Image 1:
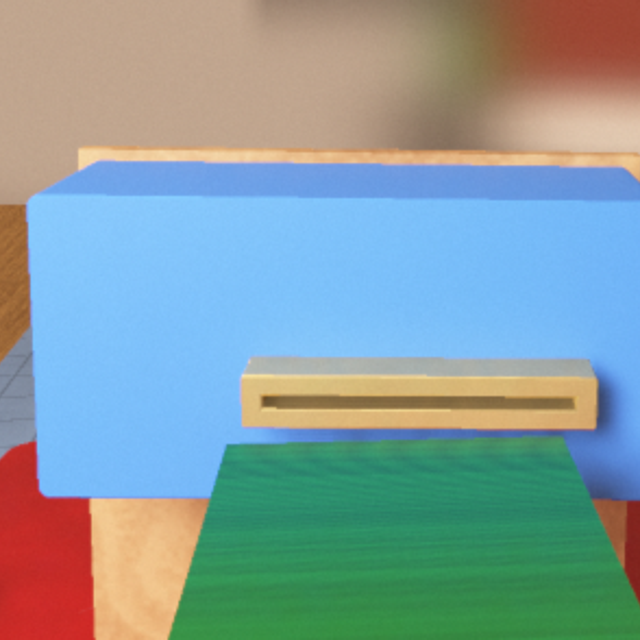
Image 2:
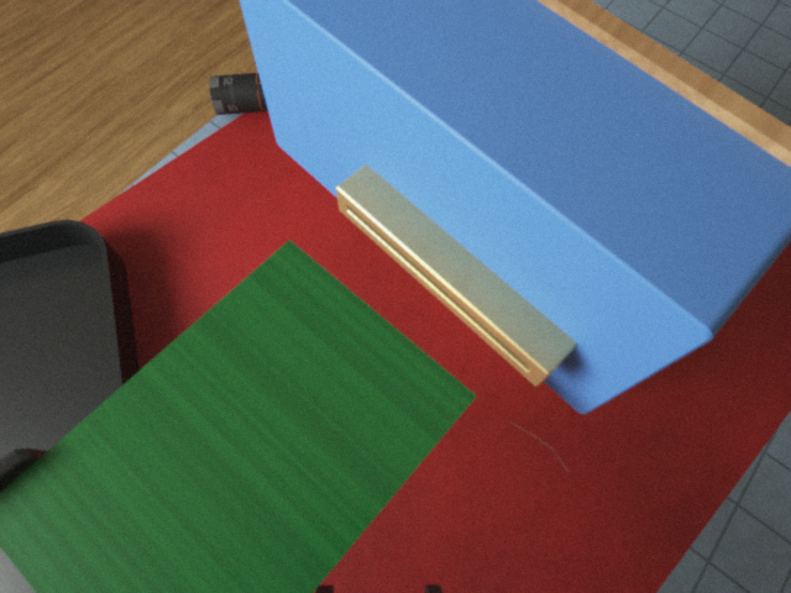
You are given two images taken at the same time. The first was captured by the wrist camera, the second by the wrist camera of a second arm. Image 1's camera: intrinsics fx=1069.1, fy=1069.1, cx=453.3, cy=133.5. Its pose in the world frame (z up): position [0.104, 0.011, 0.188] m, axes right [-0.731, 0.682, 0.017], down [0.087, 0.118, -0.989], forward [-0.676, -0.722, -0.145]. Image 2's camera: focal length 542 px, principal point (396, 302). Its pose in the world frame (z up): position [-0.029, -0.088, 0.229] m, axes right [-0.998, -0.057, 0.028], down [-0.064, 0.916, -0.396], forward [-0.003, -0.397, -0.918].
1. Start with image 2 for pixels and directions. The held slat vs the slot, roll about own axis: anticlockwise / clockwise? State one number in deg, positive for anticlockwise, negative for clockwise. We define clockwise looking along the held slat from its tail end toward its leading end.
+0.2
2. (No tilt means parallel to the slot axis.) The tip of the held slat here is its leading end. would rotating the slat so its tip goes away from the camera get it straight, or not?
no
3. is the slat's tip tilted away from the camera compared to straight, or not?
yes
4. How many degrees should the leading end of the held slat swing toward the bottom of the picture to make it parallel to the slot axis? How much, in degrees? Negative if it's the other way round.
+3.1
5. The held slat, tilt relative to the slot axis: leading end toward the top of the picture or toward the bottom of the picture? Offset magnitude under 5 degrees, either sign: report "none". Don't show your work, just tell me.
none
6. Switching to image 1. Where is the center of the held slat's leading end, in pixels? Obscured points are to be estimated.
(396, 445)
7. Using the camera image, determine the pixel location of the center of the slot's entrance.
(420, 403)
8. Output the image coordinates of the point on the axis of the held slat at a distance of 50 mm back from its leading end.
(407, 582)
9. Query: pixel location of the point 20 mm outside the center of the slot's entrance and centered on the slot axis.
(419, 444)
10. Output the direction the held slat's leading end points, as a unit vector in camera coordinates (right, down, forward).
[-0.09, -0.13, 0.99]
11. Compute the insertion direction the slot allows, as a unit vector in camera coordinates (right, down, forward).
[-0.02, -0.15, 0.99]
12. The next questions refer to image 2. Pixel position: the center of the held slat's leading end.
(378, 314)
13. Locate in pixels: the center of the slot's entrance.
(432, 284)
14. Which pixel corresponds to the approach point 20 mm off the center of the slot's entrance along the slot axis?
(379, 333)
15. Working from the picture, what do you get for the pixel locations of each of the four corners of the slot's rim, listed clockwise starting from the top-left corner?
(346, 204), (530, 368), (527, 371), (347, 210)
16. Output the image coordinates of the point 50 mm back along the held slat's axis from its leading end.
(234, 460)
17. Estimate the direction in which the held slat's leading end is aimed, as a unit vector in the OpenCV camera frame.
[0.66, -0.67, 0.33]
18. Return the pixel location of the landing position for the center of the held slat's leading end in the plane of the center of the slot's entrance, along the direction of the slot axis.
(420, 276)
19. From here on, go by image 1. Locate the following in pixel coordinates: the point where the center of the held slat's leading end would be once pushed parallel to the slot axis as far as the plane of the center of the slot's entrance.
(398, 412)
